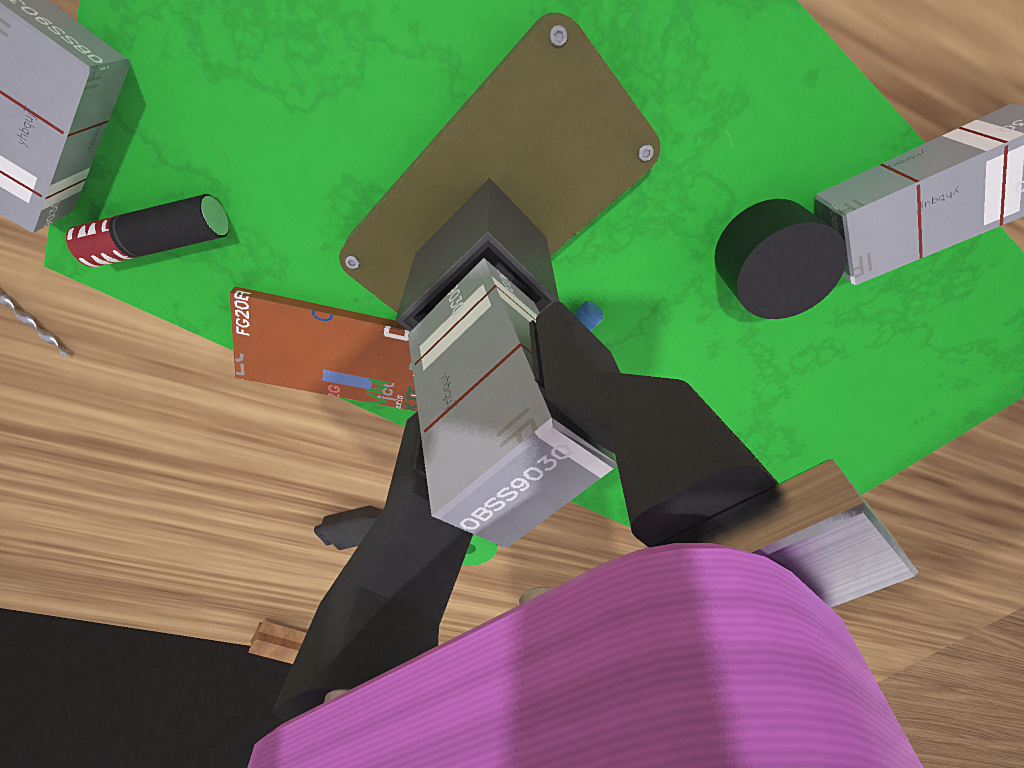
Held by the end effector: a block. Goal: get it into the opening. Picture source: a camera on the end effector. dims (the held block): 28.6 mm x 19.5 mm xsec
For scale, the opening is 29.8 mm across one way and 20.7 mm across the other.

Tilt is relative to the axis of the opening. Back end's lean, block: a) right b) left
a

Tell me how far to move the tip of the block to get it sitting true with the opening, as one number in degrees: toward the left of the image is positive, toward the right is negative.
-12°

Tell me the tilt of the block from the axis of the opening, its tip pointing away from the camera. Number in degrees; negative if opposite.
0

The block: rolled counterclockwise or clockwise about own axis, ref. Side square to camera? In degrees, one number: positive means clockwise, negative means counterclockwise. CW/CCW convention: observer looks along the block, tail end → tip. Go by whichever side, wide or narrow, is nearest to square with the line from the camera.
-31
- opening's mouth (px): (476, 311)
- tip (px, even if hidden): (471, 316)
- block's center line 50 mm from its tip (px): (513, 450)
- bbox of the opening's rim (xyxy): [411, 249, 542, 364]
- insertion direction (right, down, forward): [-0.02, -0.62, 0.79]
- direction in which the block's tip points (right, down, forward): [-0.22, -0.62, 0.76]
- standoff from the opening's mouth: 0.0033 m
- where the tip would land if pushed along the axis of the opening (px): (471, 310)
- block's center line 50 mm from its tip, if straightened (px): (461, 451)
